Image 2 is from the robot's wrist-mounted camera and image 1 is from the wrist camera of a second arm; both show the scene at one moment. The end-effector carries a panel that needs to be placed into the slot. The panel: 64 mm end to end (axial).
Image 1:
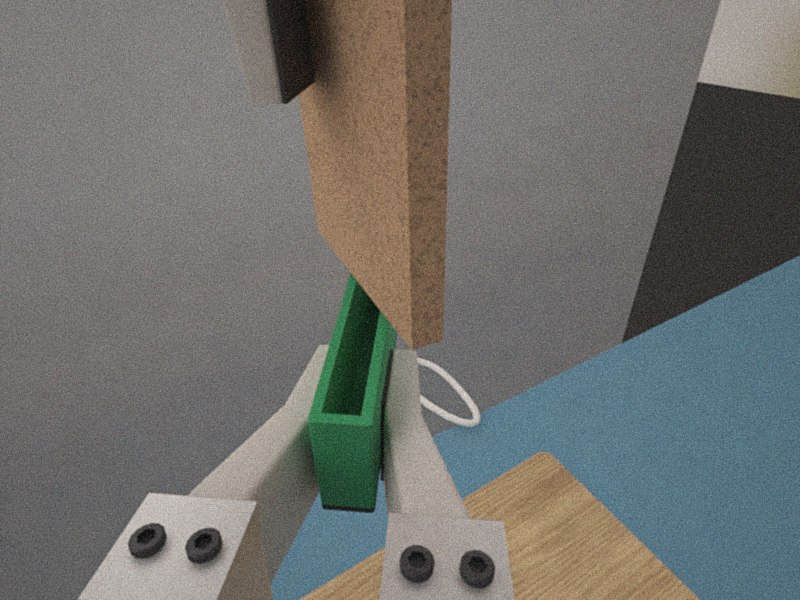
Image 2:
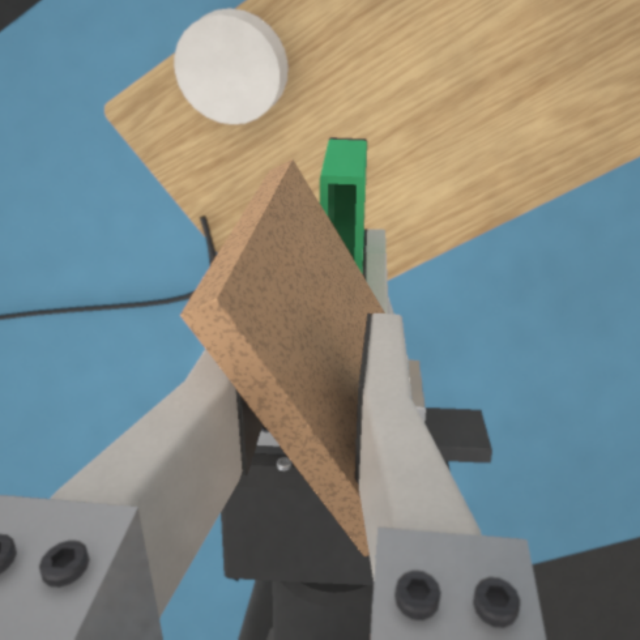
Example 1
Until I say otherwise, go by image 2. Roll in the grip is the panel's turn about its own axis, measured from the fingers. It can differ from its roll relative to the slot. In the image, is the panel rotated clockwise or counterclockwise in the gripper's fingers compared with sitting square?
counterclockwise
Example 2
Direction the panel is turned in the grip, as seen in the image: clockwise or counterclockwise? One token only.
counterclockwise
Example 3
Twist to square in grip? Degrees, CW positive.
+30°
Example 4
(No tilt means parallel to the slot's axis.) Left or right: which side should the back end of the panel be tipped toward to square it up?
Right
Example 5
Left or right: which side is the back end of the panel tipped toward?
Left
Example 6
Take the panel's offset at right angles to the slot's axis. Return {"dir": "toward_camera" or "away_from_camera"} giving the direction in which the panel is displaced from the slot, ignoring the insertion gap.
{"dir": "toward_camera"}
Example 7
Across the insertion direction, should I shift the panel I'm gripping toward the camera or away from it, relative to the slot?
I should shift it away from the camera.
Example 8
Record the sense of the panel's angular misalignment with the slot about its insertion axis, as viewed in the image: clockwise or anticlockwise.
anticlockwise
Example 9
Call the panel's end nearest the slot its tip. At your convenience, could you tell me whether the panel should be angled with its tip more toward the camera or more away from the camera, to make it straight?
Toward
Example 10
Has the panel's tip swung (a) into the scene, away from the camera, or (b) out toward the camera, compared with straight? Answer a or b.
a
